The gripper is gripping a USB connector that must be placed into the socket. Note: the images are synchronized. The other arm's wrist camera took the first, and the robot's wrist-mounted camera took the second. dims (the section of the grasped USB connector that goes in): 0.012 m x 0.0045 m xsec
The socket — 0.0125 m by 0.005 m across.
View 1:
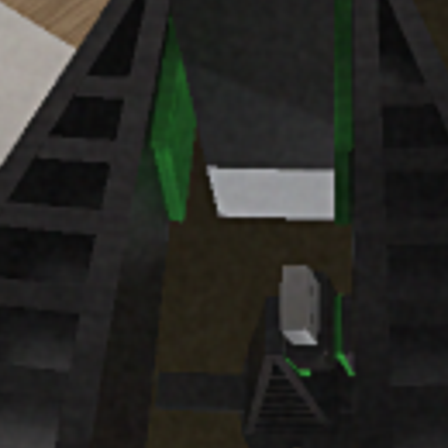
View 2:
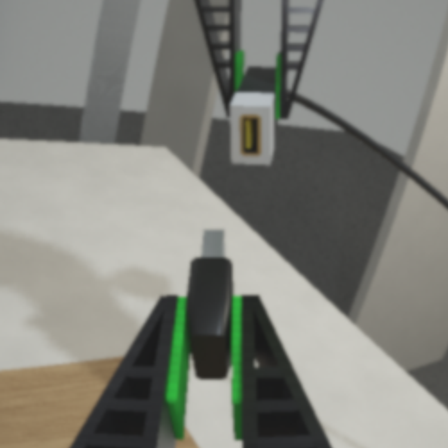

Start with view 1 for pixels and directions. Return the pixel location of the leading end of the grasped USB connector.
(294, 297)

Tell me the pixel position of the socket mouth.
(279, 138)

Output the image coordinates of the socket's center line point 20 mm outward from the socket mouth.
(286, 205)

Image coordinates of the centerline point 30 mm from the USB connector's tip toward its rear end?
(320, 334)

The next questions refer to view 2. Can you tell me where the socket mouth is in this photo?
(250, 135)

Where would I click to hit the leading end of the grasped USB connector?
(215, 250)

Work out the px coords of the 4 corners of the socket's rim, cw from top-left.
(242, 117), (258, 117), (258, 153), (243, 153)

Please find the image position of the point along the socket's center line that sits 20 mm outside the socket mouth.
(242, 162)

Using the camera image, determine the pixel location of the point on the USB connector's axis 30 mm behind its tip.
(209, 357)

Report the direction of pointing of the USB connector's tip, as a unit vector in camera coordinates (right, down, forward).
[-0.01, -0.51, 0.86]

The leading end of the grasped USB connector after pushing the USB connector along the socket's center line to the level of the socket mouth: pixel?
(249, 137)

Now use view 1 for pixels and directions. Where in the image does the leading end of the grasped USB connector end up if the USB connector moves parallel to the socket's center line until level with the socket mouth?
(276, 134)

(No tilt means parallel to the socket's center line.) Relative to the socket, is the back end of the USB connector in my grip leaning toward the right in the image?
Yes

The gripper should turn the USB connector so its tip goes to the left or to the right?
So the tip goes to the right.
